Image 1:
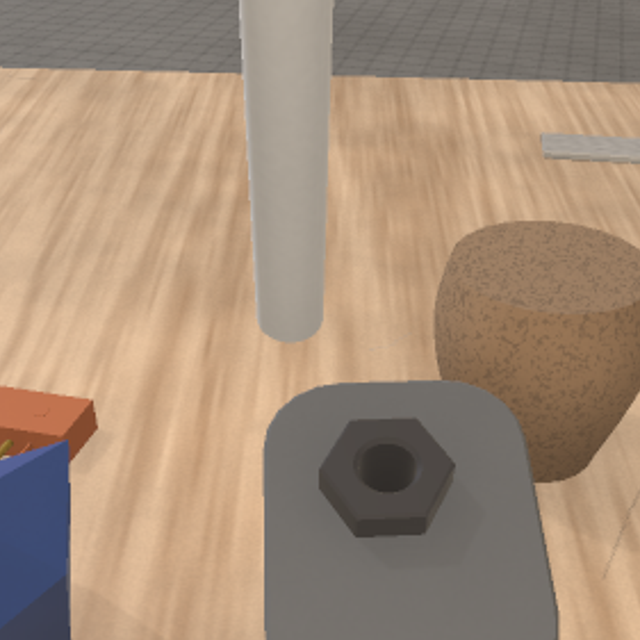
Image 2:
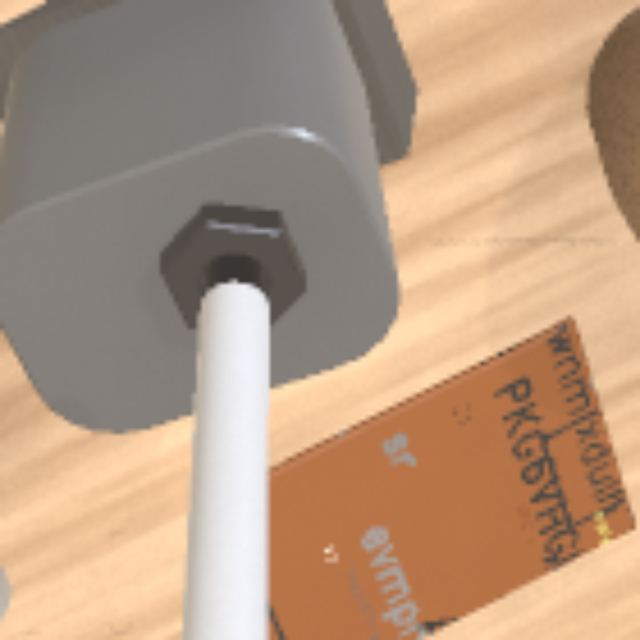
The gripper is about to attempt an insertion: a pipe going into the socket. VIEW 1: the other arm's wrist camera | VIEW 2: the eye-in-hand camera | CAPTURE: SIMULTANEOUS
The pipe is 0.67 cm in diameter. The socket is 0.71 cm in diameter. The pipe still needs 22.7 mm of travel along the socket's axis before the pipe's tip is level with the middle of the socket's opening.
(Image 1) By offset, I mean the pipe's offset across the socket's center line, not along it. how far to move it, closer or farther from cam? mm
closer, 3.0 mm

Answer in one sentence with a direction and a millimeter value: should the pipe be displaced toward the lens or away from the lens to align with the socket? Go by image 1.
It should be displaced 3.0 mm toward the lens.

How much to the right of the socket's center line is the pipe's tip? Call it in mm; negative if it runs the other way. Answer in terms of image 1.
-11.0

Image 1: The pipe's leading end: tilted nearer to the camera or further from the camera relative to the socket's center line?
further

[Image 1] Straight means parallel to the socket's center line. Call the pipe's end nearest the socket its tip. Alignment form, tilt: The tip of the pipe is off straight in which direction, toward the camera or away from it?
The tip is off straight by 3° away from the camera.
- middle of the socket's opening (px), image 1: (387, 465)
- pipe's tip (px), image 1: (290, 316)
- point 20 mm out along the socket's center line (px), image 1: (397, 358)
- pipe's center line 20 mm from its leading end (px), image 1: (288, 168)
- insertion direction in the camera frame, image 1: [-0.08, 0.58, 0.81]
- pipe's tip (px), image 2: (234, 310)
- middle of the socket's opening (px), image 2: (234, 282)
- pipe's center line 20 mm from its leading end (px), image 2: (230, 441)
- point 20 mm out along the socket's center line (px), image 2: (238, 388)
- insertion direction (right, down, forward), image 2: [0.00, -0.56, 0.83]
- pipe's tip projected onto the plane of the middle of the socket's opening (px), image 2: (229, 193)
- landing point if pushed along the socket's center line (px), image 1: (295, 442)

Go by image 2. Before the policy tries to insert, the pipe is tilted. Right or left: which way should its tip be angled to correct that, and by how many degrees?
Left, 2 degrees
